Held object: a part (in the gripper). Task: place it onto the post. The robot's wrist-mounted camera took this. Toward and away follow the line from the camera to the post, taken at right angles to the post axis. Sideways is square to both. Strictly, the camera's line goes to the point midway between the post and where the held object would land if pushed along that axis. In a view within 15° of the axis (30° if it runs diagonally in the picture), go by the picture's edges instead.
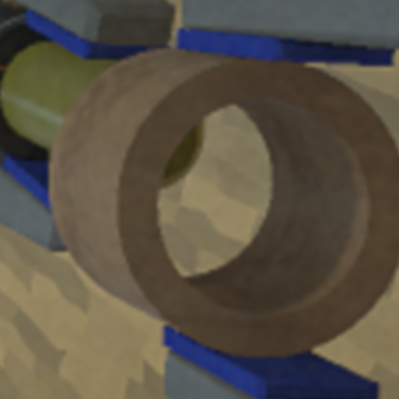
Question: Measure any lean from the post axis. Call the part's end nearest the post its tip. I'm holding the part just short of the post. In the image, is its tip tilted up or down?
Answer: Down
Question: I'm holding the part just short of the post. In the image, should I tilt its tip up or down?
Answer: Up
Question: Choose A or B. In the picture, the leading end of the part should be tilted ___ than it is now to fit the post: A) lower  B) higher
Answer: B
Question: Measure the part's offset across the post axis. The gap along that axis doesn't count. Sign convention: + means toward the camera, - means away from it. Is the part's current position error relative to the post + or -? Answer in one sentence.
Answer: The error is +.
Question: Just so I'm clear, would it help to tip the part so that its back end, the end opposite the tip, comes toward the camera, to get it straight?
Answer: No
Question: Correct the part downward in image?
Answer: No
